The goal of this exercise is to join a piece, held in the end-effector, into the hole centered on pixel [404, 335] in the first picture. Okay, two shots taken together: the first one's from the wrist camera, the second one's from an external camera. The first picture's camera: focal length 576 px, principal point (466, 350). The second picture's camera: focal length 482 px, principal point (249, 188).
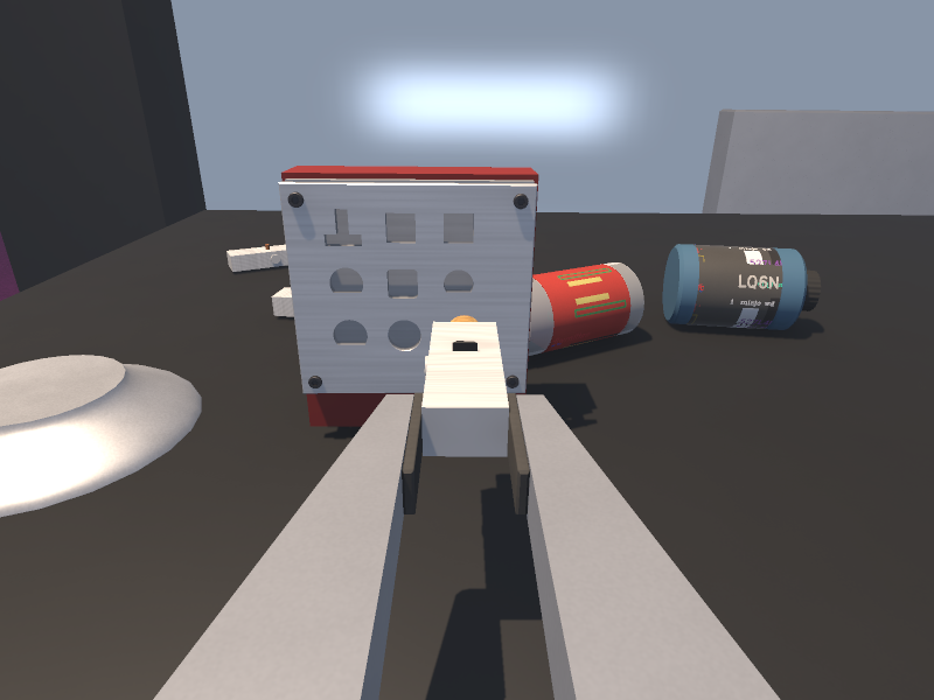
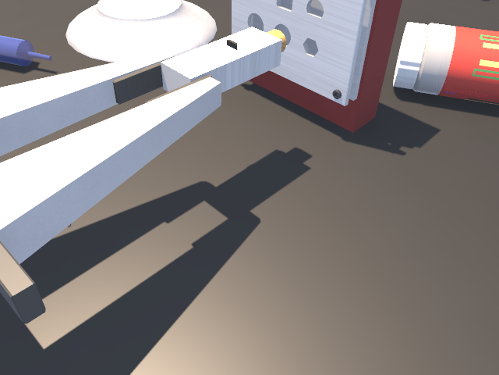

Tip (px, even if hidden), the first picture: (464, 331)
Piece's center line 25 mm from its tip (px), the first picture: (464, 363)
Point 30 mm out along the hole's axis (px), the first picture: (397, 370)
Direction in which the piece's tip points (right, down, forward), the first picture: [-0.01, -0.39, 0.92]
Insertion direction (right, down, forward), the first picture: [-0.02, -0.40, 0.92]
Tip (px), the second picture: (278, 40)
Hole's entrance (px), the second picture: (282, 35)
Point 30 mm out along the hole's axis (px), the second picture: (244, 52)
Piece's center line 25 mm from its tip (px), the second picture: (241, 56)
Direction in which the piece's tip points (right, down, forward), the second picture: [0.70, -0.45, 0.55]
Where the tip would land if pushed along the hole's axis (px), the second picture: (315, 23)
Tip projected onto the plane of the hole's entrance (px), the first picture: (462, 301)
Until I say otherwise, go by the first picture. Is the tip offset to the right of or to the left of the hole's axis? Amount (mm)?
20.5 mm right
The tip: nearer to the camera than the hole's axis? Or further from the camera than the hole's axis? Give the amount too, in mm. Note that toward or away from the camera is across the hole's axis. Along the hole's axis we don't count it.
15.6 mm nearer
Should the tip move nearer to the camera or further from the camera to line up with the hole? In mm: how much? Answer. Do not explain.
15.6 mm further
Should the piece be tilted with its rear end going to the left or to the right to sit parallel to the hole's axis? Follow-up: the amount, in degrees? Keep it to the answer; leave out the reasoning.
1 deg right
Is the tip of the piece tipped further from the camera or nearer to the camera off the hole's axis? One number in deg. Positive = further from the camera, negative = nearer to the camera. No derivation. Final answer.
0
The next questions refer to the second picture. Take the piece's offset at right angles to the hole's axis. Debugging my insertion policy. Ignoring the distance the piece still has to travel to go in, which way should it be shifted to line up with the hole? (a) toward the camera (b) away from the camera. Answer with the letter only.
b
